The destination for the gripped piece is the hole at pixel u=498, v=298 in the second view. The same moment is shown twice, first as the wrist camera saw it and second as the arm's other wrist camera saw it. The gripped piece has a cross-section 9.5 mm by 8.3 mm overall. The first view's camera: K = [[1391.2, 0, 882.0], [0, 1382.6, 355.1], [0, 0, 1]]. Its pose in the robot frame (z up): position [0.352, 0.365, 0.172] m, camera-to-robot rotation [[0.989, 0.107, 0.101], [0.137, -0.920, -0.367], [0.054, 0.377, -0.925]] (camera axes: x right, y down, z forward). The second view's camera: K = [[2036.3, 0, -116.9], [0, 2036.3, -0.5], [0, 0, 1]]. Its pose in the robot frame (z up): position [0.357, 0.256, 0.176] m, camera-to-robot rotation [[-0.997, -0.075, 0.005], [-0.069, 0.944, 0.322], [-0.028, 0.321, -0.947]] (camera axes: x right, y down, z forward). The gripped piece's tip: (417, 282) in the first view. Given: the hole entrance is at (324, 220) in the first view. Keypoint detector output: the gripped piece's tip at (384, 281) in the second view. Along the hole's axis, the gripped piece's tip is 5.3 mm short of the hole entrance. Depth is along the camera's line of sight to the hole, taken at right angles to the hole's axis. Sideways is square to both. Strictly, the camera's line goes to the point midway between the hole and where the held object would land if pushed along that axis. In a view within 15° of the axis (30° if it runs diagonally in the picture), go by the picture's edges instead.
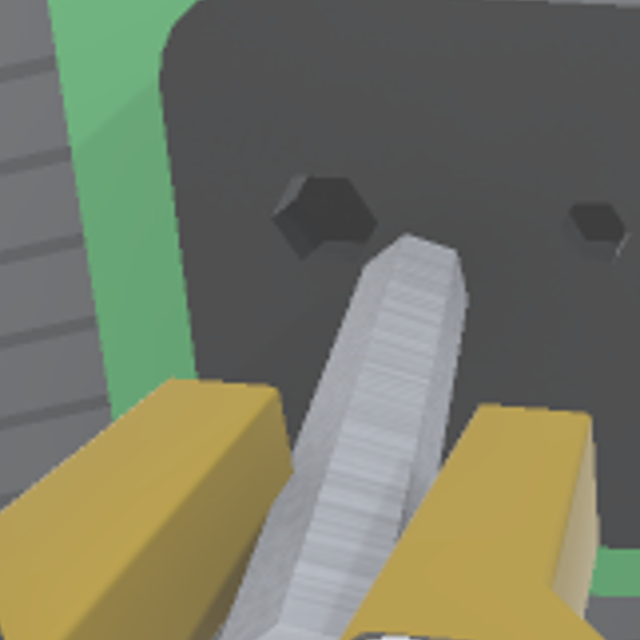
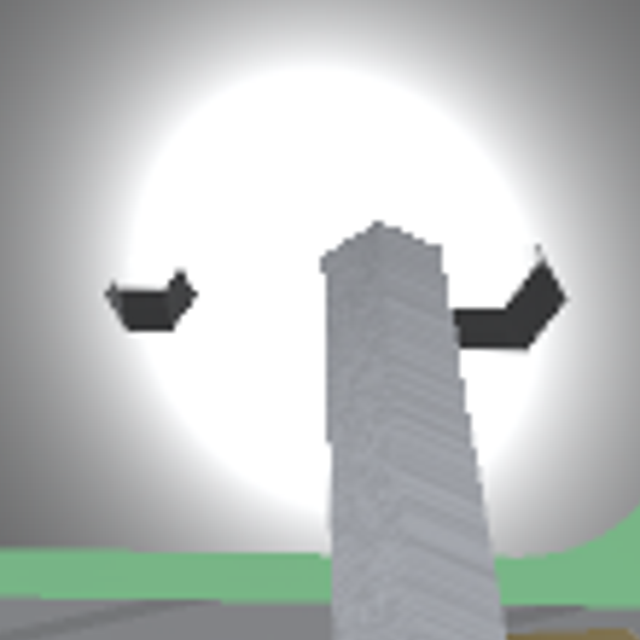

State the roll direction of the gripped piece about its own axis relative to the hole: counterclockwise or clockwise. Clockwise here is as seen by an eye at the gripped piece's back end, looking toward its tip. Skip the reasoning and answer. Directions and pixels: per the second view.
Clockwise

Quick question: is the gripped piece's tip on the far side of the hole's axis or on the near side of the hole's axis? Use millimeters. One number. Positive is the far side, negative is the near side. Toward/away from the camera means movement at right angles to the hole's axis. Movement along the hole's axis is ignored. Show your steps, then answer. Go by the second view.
The second view: tip at (384, 281), hole at (498, 298)
The first view: tip at (417, 282), hole at (324, 220)
Let g be the gap along the axis, d the offset away from the second view's camera, and s the offset to the right in the second view
s ≈ -6.6 mm
In the second view it looks -4.5 mm out along the axis: 0.51 g + 0.86 d + 0.04 s = -4.5
In the first view it looks 9.5 mm across the axis (down is positive): -0.97 d - 0.26 s = 9.5
Solving: g = 5.2 mm, d = -8.0 mm
Answer: -8.0

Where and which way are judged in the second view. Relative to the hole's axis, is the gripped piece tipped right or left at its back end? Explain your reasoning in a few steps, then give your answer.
Tip at (384, 281)
30 mm back along its center line: (407, 515)
If it were straight, that would be at (493, 522)
The difference has a component of 73.5 px left
At about 17.93 px/mm, that's 73.5 / 17.93 = 4.1 mm
Its back end leans asin(4.1 / 30) = 8° that way, so its tip points right
Answer: Left

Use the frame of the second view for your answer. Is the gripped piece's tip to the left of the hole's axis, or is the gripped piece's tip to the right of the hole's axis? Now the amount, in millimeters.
Left, 6.6 mm

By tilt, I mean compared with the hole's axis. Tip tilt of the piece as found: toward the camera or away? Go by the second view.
As found, the tip is tilted 5° away from the camera.
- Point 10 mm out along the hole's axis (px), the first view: (288, 252)
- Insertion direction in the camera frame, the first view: [-0.05, -0.38, 0.92]
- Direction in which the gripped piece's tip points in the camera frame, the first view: [-0.21, -0.38, 0.90]
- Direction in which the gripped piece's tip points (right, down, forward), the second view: [0.19, -0.31, 0.93]
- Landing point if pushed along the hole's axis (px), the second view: (369, 248)
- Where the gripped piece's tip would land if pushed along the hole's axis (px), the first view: (430, 264)
